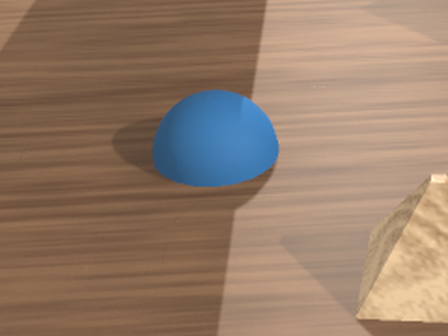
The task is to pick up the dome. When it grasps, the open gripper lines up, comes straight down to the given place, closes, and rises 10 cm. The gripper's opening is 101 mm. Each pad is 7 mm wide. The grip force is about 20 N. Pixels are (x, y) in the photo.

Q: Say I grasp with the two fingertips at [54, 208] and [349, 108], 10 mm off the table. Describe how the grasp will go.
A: A finger catches its edge, and pushes it aside.
